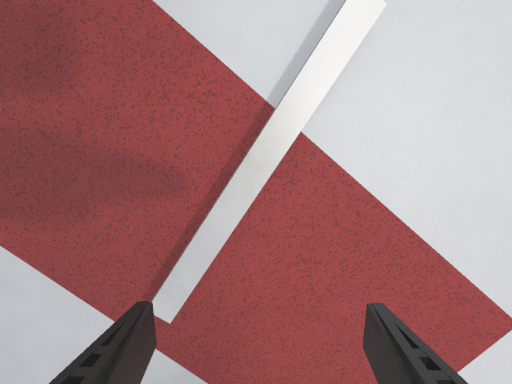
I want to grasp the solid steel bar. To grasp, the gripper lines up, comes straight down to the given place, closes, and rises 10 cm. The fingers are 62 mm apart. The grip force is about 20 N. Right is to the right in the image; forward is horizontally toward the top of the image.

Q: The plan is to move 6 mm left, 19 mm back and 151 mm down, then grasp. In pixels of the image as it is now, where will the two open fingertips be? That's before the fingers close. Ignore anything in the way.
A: (211, 213) and (291, 213)

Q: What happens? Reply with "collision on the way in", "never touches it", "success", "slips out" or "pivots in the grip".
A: collision on the way in

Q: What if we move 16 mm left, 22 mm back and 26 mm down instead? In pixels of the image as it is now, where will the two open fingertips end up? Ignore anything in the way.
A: (141, 327) and (298, 328)
